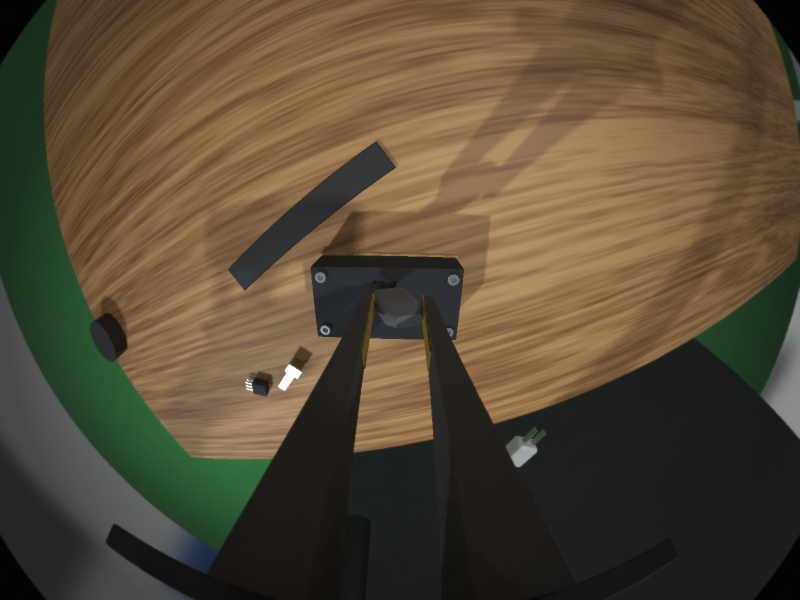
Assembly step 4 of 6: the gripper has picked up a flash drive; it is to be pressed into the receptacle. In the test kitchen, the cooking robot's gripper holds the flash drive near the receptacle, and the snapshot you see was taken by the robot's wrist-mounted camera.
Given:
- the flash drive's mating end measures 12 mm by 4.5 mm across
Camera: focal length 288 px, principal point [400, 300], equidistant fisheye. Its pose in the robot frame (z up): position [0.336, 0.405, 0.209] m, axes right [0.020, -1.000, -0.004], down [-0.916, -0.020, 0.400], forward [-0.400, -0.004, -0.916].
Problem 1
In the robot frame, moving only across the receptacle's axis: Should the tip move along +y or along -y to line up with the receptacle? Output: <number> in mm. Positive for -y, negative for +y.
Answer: 1.5

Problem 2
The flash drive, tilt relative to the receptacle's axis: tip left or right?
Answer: Left

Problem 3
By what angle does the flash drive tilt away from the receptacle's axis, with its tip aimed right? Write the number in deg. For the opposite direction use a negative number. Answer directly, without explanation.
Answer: -21.3

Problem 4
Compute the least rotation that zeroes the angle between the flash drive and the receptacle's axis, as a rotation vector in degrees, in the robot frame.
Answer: [-21, 1, 0]
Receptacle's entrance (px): [384, 285]
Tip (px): [380, 287]
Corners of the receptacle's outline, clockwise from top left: [371, 280], [396, 280], [396, 290], [372, 289]
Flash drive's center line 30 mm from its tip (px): [402, 312]
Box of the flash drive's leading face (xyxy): [369, 281, 391, 292]
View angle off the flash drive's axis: 28.2°
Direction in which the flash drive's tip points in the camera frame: [-0.36, -0.40, 0.84]
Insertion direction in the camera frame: [0.00, -0.40, 0.92]
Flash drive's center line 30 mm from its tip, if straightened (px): [376, 312]
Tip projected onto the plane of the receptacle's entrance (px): [381, 284]
